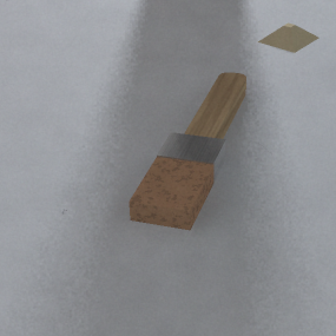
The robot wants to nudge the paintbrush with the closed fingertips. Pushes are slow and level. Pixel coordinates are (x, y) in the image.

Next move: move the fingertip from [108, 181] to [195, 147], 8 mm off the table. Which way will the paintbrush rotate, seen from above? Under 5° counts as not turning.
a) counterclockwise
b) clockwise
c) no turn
a
